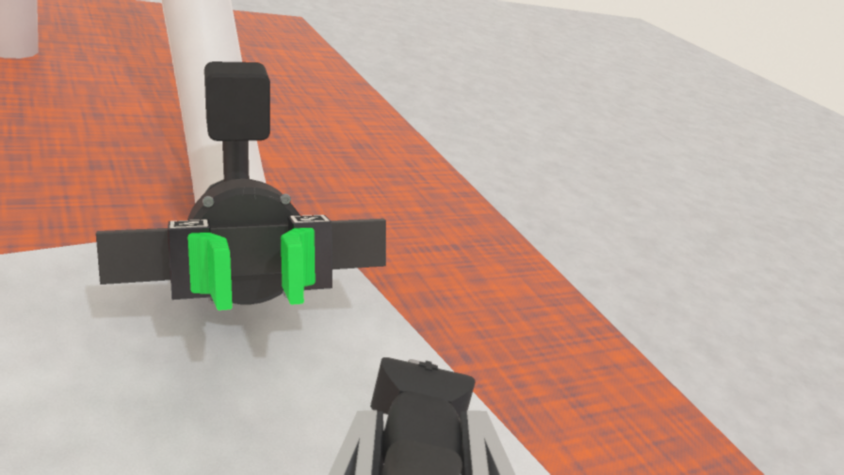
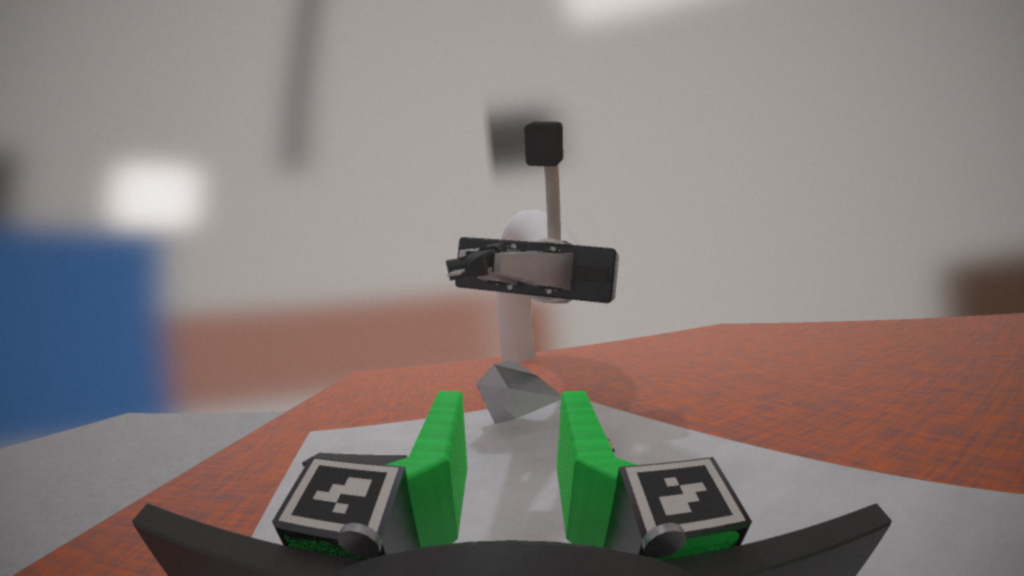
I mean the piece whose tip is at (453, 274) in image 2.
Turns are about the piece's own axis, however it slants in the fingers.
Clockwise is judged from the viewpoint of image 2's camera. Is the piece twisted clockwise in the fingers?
no
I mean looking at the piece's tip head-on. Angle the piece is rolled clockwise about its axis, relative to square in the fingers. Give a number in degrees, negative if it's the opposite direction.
-13.2
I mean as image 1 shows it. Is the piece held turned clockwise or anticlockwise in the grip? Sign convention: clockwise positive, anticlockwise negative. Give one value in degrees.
13.2
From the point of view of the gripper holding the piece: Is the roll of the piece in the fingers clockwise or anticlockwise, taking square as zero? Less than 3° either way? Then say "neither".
clockwise
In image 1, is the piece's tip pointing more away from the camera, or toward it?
away
